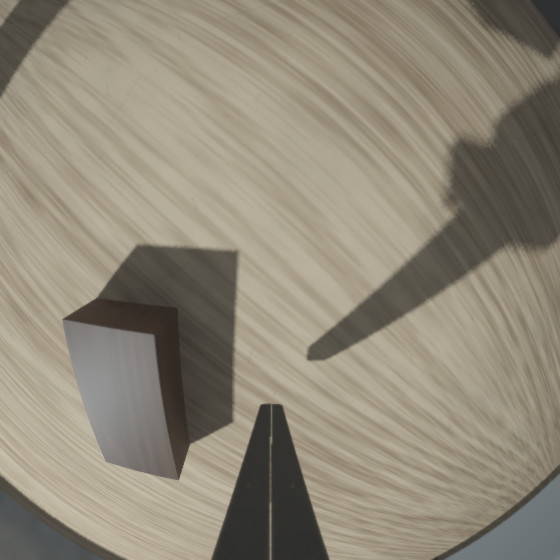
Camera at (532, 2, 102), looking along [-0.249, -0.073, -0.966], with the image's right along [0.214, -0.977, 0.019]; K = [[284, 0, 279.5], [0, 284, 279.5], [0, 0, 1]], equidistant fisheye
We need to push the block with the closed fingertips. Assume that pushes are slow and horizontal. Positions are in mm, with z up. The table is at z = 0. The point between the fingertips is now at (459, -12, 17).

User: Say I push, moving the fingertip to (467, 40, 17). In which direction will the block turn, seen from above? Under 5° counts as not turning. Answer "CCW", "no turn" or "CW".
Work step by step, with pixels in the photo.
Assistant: The push goes from (271, 408) to (141, 362).
In the photo, it goes mostly left.
The center of mass is at (133, 396). Projected to the push's height, it's at (129, 402).
The push's line passes above the center of mass.
Pushing left, above the center of mass, turns it counterclockwise.
Answer: CCW

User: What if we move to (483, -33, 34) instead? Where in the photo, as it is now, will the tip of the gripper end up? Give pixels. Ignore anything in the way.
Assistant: (354, 395)
